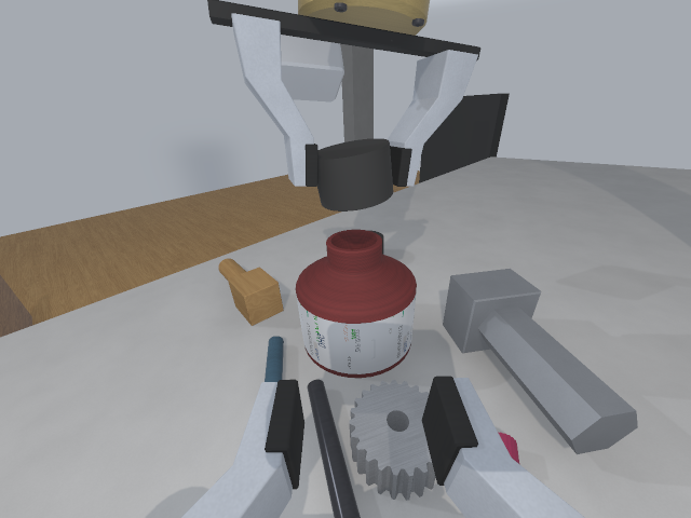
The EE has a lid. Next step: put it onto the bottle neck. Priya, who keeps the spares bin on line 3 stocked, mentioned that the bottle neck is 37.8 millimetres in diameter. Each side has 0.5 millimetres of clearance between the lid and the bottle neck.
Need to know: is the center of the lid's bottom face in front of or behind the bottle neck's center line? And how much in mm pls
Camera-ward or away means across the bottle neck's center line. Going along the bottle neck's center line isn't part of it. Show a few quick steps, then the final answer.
Leading end at (356, 196), bottle neck at (354, 239)
Gap along the axis ≈ 30.9 mm
Pushed straight on, it lands at (357, 244)
Its miss has a component of 4.8 px toward the viewer
Scale that way ≈ 0.62 px/mm
Offset = 4.8 / 0.62 = 7.7 mm
So: In front, 7.7 mm

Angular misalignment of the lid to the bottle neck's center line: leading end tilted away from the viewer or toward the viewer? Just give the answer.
Away

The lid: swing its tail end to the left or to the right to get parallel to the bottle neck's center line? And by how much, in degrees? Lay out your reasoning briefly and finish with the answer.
Leading end at (356, 196)
20 mm back along its center line: (351, 162)
If it were straight, that would be at (355, 161)
The difference has a component of 4.5 px to the left
At about 1.8 px/mm, that's 4.5 / 1.8 = 2.5 mm
Its tail end leans asin(2.5 / 20) = 7° that way, so its leading end points to the right
So: Right, 7°

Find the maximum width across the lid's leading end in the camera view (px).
73 px

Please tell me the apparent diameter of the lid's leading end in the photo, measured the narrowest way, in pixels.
24 px

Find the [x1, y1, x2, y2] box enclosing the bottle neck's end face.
[327, 229, 381, 251]

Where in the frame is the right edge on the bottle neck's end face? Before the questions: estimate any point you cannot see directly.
(381, 238)

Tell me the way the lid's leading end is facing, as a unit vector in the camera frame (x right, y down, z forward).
[0.17, 0.83, 0.54]

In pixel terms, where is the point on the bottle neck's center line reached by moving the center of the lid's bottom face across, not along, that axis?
(352, 193)

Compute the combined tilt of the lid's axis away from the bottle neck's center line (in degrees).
8°
